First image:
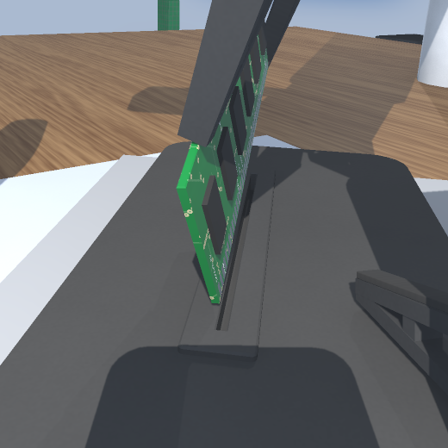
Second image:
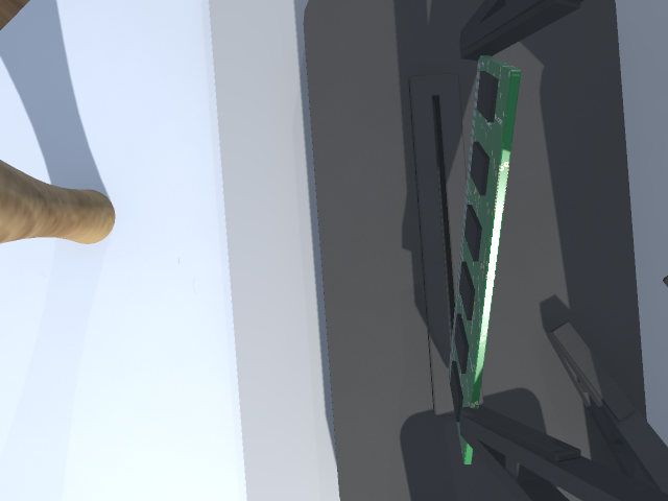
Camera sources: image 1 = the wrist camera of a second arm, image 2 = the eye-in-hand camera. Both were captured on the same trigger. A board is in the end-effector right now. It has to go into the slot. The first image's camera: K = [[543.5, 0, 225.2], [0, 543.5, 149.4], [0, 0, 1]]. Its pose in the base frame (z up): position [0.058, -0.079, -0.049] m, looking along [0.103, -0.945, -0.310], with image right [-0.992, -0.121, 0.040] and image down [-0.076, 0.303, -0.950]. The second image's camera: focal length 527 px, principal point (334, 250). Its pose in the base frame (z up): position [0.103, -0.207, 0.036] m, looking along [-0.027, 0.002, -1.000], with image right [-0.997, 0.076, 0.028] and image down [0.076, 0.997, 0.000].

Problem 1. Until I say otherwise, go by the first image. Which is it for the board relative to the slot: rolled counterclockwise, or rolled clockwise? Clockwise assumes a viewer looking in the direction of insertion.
Clockwise
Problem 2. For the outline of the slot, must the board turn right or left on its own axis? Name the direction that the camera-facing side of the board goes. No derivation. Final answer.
Right
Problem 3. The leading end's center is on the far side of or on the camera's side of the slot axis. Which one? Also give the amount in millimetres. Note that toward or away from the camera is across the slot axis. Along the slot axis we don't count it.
Far side, 2 mm
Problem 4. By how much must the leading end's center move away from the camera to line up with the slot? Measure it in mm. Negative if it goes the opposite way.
-2
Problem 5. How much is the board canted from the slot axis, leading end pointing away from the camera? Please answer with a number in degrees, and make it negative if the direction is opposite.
24
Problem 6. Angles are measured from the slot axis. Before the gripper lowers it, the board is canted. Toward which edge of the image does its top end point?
Left
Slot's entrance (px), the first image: (242, 229)
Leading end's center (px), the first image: (246, 158)
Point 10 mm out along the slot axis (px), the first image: (244, 193)
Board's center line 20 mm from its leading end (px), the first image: (234, 94)
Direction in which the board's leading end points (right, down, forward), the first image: [0.16, 0.75, 0.65]
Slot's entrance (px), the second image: (447, 244)
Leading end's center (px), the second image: (464, 235)
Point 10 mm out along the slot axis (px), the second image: (456, 244)
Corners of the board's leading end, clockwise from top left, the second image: (477, 63), (485, 63), (454, 368), (448, 368)
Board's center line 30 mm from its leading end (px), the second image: (485, 295)
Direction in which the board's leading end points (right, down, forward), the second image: [0.09, -0.41, 0.91]
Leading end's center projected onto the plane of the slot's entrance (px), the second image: (446, 237)
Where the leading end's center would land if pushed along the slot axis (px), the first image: (242, 225)
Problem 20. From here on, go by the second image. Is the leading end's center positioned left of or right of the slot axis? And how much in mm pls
0 mm
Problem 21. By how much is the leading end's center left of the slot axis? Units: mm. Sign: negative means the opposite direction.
0
